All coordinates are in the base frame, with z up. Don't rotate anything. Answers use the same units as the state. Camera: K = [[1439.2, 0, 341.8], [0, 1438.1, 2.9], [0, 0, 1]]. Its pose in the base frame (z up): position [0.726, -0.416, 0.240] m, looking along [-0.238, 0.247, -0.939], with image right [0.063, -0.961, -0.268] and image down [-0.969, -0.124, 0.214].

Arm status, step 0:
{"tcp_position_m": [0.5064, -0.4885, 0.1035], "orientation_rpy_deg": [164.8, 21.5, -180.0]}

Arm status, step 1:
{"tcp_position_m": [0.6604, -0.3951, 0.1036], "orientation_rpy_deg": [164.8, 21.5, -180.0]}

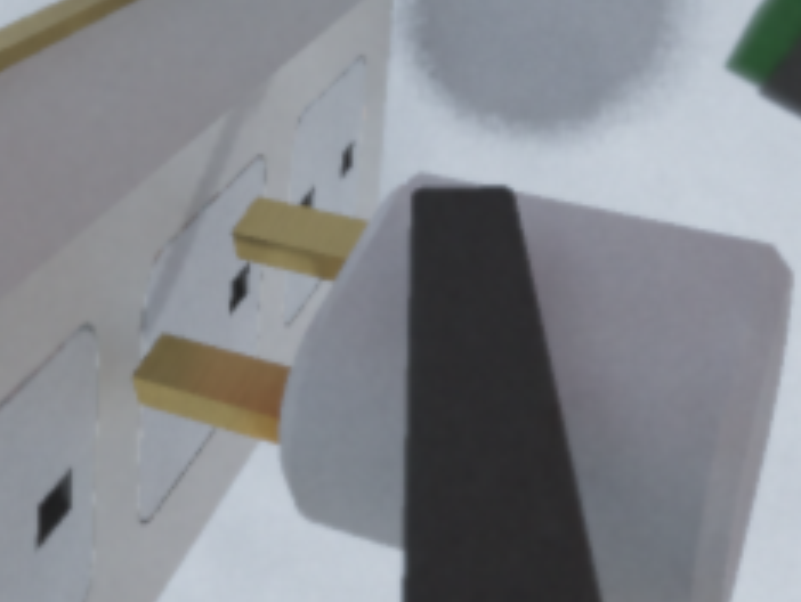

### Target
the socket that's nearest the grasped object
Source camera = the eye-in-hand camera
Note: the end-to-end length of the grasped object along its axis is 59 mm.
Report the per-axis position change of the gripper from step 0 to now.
[0.1540, 0.0934, 0.0001]
